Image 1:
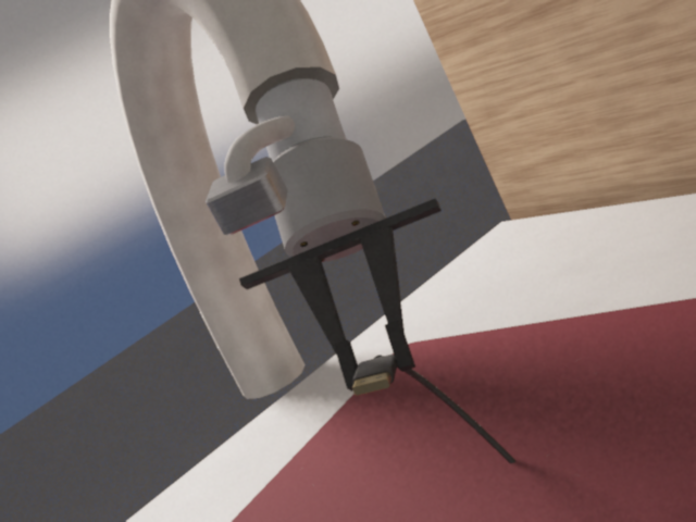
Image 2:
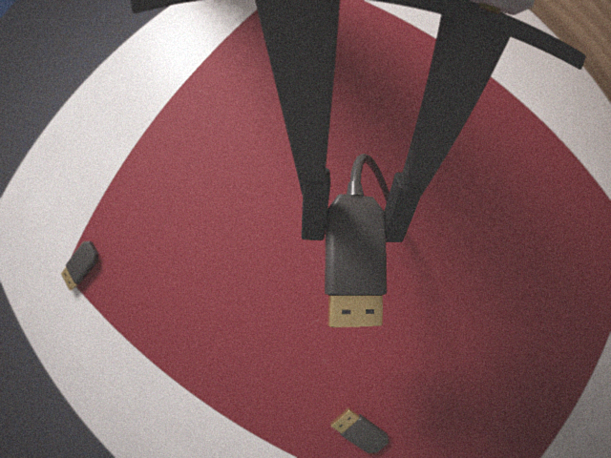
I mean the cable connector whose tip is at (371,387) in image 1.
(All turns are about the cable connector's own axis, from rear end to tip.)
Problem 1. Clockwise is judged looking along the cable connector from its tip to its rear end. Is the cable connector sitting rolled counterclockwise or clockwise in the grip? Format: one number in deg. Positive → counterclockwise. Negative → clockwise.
-6.8
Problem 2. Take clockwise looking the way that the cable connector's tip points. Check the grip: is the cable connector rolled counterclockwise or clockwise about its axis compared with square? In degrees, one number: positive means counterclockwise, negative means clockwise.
+6.8
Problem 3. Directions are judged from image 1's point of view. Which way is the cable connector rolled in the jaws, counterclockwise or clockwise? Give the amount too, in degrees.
6.8° clockwise
